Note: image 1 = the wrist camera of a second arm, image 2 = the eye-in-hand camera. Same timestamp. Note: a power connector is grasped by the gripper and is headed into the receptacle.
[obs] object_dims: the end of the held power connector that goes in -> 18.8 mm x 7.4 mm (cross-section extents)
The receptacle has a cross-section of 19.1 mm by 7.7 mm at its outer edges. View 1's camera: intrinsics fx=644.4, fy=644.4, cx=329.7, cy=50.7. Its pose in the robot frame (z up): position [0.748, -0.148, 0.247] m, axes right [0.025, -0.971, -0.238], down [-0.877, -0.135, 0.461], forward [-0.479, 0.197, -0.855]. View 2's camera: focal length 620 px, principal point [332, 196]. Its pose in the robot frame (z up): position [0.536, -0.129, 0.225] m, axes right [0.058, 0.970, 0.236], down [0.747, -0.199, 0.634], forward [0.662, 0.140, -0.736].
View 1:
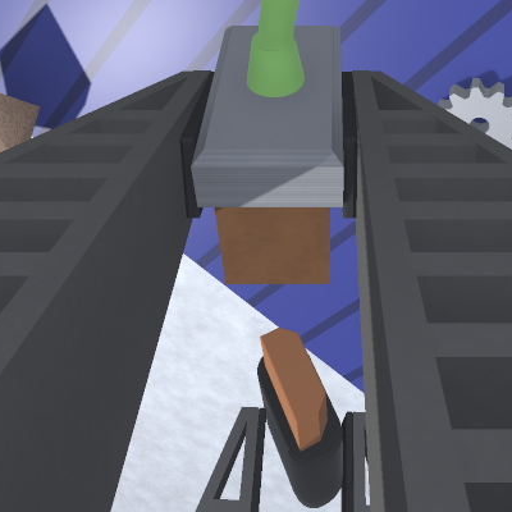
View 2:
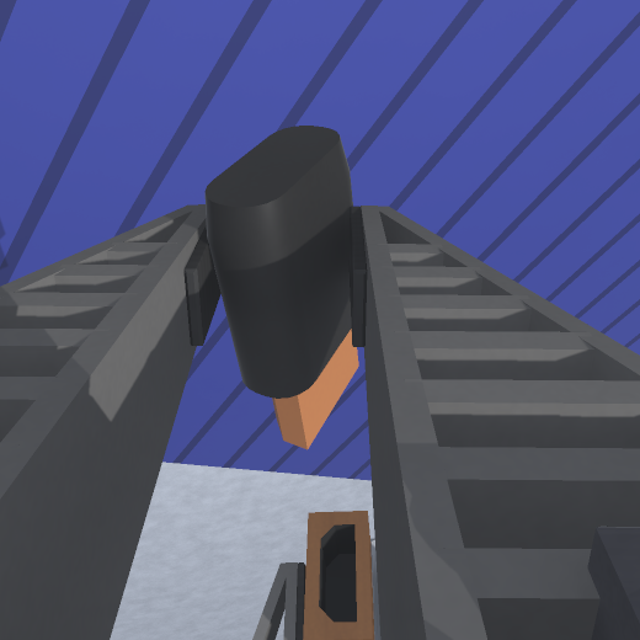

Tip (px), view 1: [294, 369]
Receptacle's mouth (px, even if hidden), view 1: [283, 210]
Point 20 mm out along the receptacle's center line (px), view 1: [288, 294]
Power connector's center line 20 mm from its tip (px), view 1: [299, 410]
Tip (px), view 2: [315, 399]
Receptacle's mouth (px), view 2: [337, 570]
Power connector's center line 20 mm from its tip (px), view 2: [300, 309]
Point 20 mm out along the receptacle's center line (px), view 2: [329, 523]
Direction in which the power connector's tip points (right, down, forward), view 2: [0.10, 0.86, 0.50]
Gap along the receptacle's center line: 51.6 mm
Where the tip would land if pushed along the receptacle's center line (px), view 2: [338, 545]
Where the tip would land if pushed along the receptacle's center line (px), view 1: [283, 185]
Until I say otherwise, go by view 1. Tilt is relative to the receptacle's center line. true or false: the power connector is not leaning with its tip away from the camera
true
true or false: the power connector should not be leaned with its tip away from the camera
false
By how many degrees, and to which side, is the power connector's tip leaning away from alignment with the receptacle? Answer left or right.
1.7 degrees, left
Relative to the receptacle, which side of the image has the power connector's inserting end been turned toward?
Left
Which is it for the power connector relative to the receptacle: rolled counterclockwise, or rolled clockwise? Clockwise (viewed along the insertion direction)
Clockwise
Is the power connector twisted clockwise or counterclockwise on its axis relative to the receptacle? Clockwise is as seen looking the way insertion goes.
Clockwise
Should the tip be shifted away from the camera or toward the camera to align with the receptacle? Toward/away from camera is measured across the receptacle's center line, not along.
Toward
